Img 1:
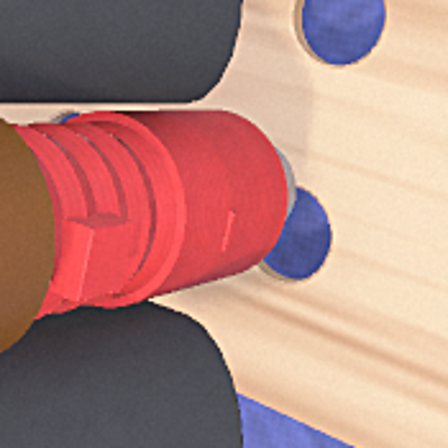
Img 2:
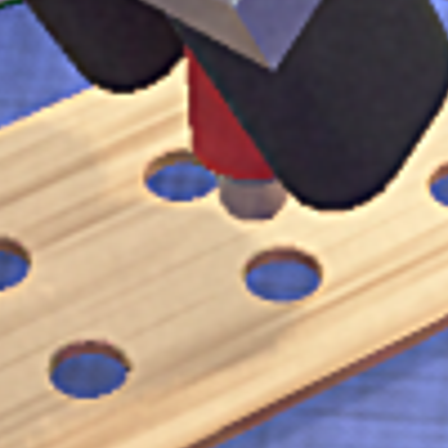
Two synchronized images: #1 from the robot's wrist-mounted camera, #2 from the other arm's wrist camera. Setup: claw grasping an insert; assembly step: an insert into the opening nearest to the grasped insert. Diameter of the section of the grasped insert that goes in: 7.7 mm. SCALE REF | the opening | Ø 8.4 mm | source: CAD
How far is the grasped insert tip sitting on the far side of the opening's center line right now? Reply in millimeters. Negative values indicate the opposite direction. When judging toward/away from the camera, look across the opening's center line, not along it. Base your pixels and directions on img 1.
-1.8
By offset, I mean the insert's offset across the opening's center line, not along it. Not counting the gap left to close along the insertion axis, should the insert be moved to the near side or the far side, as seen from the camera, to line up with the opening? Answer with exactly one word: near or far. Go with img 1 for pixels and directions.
far
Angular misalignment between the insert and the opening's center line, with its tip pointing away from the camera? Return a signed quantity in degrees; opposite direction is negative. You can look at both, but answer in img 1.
0
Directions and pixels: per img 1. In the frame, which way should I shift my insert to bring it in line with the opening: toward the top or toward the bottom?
bottom
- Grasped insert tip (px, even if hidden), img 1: (260, 185)
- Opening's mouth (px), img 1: (285, 233)
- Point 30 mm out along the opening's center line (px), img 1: (75, 282)
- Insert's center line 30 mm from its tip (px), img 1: (24, 220)
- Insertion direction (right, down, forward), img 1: [0.54, 0.00, 0.84]
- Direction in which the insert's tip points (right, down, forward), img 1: [0.54, 0.00, 0.84]
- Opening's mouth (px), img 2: (282, 273)
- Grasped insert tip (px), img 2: (254, 202)
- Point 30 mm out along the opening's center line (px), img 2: (278, 21)
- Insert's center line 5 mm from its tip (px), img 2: (252, 162)
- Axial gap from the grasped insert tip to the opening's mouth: 6.1 mm
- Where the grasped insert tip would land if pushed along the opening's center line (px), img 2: (255, 249)
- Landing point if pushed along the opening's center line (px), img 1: (293, 181)
